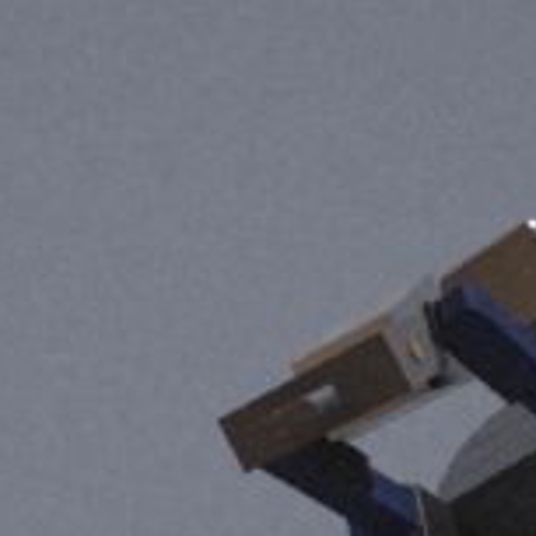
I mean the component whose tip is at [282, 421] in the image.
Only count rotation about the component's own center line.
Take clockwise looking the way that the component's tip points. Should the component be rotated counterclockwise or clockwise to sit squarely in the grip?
clockwise
